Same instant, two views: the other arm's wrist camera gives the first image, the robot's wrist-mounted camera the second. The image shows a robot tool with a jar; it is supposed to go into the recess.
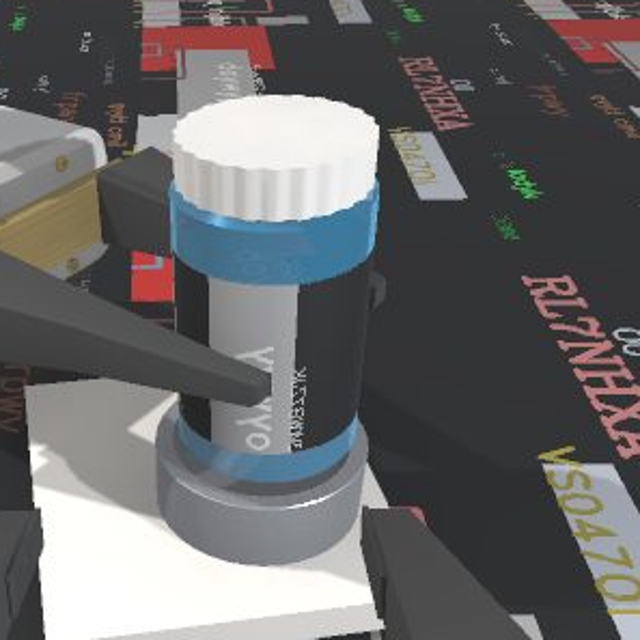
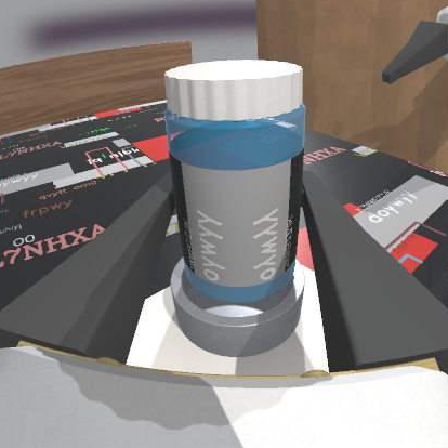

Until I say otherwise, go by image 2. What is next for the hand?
Swing the jar's tail end 2.2° away from the camera, pivoting on its leading end. Shift the jar 1 mm left and 2 mm toward the camera. Then slide it straight in.
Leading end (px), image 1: (266, 431)
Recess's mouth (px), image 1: (261, 436)
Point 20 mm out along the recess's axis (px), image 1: (264, 381)
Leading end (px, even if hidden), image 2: (240, 265)
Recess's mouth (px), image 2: (237, 275)
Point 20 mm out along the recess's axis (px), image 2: (236, 241)
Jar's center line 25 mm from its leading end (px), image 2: (238, 221)
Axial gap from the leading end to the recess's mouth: 4 mm
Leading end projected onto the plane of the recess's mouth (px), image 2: (240, 271)
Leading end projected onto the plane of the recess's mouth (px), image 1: (265, 442)

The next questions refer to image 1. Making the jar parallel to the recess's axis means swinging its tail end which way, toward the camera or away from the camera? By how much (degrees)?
Toward, 1.2°

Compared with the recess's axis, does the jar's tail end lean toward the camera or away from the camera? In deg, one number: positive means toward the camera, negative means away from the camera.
-1.2

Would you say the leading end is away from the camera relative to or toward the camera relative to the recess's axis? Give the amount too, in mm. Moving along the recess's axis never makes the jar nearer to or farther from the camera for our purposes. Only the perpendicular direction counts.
Toward, 2 mm
